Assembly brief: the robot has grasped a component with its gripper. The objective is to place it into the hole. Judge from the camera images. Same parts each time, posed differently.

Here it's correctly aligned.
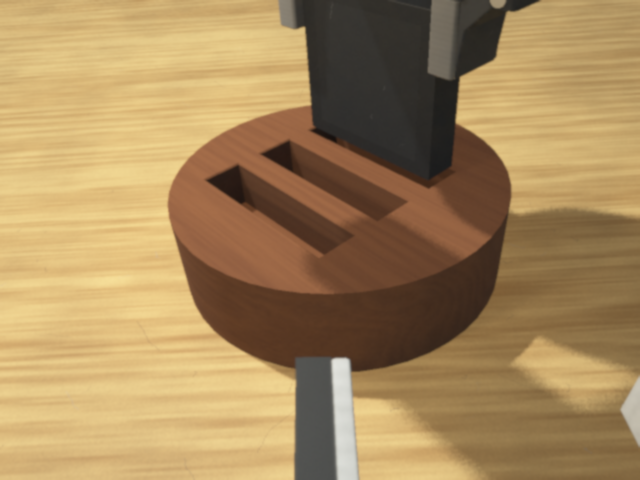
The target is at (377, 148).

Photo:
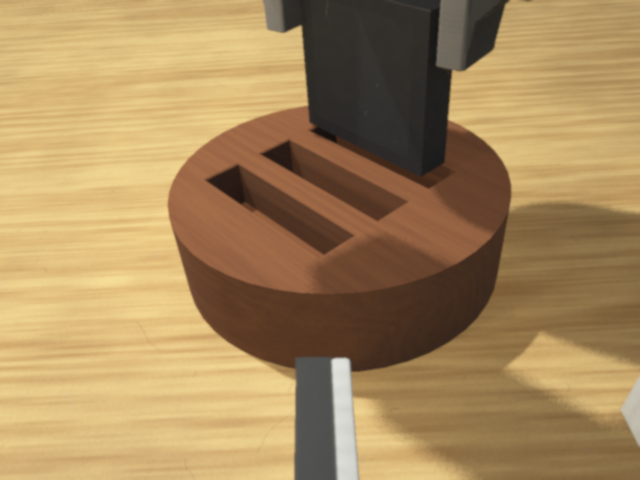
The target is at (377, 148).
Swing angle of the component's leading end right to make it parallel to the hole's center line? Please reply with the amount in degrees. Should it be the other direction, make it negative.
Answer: 0.0
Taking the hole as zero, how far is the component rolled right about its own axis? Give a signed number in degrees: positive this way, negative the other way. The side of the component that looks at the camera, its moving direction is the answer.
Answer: -0.8
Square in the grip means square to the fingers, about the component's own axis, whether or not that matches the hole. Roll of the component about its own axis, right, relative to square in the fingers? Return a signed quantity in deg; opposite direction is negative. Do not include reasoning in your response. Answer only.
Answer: -10.6
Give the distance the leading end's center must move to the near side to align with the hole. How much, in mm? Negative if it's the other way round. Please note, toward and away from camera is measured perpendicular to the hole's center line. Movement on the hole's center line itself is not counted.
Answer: 3.4
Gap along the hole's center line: 1.1 mm

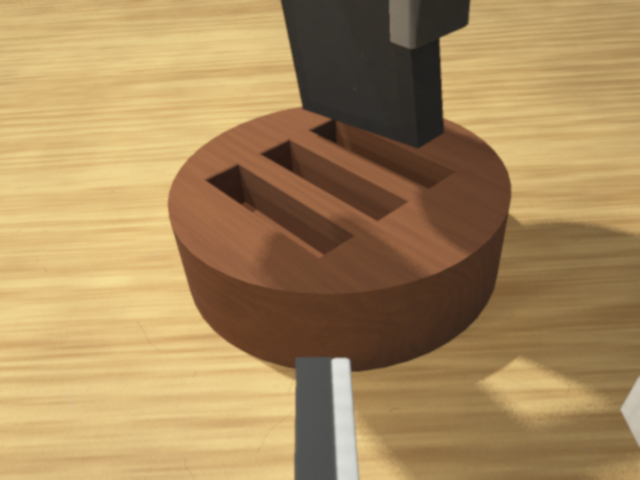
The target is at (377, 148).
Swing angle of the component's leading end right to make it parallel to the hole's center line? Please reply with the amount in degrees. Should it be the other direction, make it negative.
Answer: -6.3
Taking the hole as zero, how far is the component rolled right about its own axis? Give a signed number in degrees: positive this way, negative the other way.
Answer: -1.4
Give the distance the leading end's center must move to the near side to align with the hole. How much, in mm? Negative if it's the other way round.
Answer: -4.0
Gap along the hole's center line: 13.8 mm

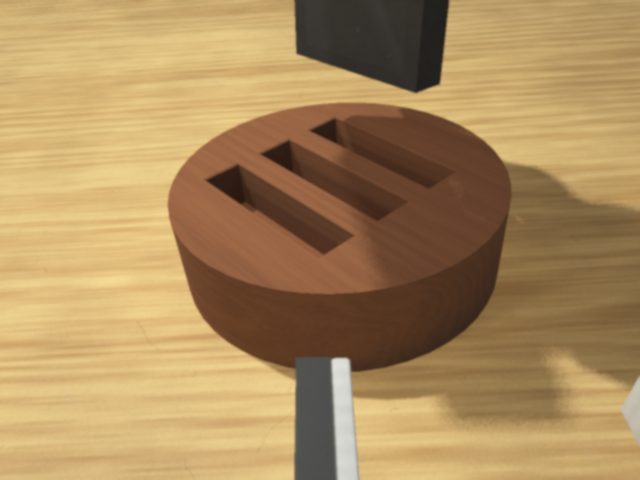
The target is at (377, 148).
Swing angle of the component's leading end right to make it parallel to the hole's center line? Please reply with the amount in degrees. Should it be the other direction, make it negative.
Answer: 2.7
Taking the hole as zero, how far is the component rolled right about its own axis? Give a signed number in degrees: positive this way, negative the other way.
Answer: 0.2
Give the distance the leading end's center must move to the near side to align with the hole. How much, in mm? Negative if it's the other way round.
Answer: 7.9
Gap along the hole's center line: 28.1 mm

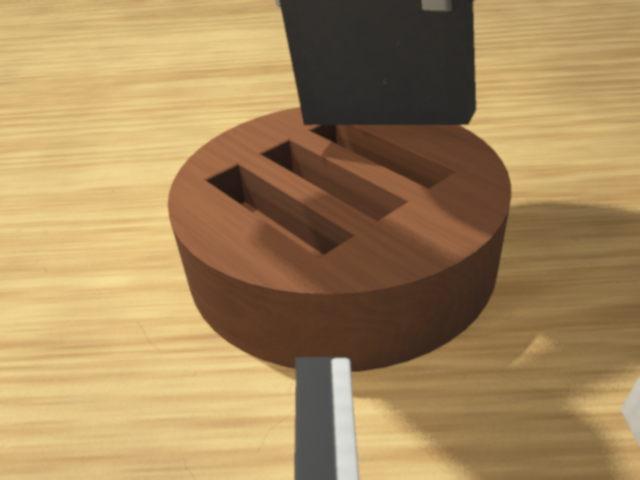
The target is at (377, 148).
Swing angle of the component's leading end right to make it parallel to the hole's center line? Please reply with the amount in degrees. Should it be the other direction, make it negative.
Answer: -6.8
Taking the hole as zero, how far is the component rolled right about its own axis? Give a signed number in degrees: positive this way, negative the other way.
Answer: 24.6
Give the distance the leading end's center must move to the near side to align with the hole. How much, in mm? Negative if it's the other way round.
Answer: -6.1
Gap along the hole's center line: 15.5 mm

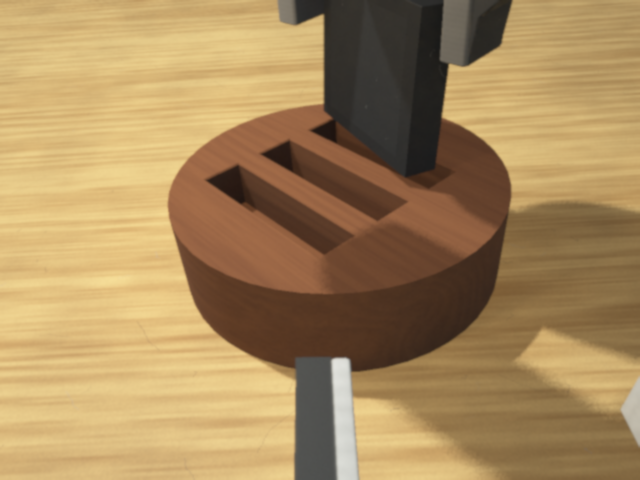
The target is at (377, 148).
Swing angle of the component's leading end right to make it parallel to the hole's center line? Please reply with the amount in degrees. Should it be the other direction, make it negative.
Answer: 3.2
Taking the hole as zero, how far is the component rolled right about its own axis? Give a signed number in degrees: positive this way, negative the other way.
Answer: -14.6
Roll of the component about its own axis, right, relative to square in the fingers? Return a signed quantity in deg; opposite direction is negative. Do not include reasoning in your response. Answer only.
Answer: -20.5
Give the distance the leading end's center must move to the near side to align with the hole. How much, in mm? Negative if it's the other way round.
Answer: 3.1
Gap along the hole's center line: 2.9 mm

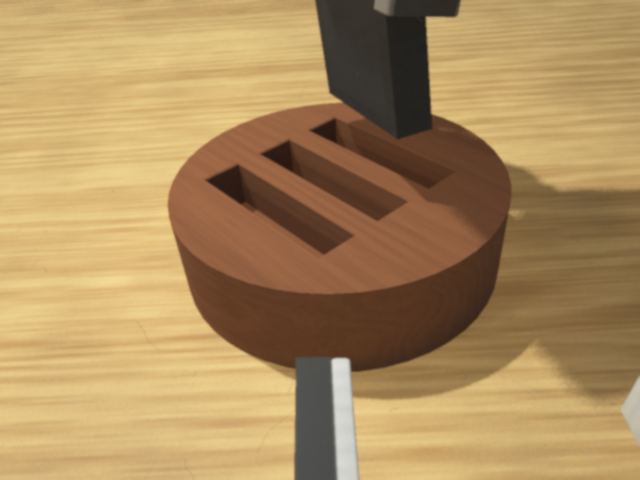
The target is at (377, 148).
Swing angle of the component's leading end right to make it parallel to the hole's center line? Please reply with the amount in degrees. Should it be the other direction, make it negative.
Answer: -6.0
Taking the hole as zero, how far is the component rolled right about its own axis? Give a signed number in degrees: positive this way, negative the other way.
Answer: -20.7
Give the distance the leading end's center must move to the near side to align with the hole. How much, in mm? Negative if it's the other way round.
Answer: -0.7
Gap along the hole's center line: 16.4 mm

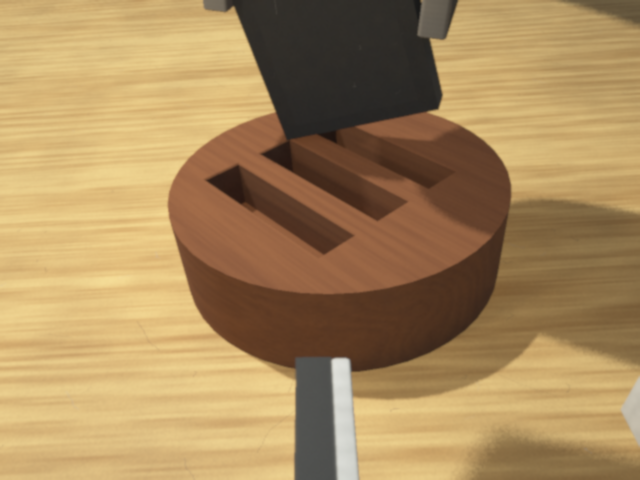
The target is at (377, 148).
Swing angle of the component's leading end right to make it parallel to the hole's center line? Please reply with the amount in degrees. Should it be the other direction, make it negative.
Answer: -15.6
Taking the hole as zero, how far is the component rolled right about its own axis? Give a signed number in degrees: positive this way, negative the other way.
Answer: 32.5
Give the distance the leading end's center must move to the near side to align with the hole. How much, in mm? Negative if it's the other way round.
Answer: 5.5
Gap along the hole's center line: 9.6 mm
